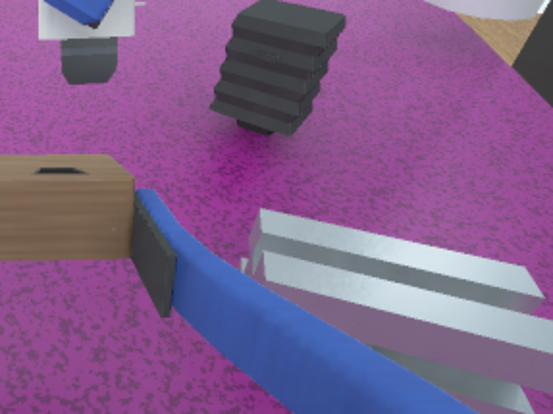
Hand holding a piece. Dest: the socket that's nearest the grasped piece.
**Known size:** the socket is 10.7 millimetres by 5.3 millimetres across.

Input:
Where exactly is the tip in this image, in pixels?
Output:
(85, 82)
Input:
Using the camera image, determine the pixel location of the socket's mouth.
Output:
(58, 170)
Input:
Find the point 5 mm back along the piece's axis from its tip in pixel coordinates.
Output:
(86, 56)
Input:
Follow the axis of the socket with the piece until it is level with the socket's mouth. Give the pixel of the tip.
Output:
(83, 174)
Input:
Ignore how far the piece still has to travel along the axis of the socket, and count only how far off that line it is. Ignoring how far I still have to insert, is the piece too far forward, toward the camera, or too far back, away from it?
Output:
It's too far forward.
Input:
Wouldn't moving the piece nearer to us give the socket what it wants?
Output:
No
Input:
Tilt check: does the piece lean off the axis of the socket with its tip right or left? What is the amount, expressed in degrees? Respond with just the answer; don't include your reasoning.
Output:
right, 1.0°
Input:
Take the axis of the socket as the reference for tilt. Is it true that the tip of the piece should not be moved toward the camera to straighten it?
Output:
No
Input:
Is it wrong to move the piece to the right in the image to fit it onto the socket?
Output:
Yes
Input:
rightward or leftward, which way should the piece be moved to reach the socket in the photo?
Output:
leftward
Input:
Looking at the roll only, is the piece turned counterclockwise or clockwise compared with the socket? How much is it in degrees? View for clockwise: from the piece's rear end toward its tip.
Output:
counterclockwise, 2.8°
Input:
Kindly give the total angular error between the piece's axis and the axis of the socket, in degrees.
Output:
4.0°
